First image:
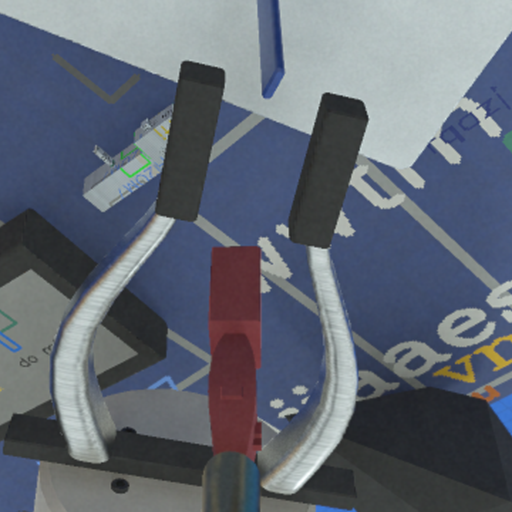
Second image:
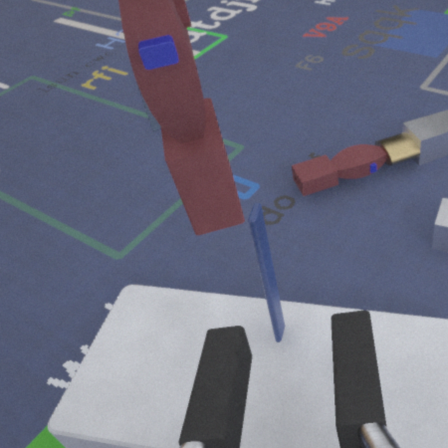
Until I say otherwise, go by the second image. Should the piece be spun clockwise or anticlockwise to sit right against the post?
clockwise
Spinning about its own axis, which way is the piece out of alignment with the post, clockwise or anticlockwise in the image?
It's out anticlockwise.
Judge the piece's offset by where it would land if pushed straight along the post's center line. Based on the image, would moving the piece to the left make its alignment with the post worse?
Yes
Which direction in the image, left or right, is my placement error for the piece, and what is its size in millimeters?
Left, 7 mm
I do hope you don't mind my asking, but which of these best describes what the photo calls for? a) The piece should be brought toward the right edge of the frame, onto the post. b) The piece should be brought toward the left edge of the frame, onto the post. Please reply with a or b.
a
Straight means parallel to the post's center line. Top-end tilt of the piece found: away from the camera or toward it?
The top end is tilted 4° toward the camera.
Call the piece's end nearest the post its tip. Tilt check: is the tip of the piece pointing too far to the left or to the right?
right
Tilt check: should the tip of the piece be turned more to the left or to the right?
left
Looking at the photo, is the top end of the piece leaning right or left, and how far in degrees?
Left, 2°
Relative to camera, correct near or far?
Far
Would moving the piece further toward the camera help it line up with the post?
No
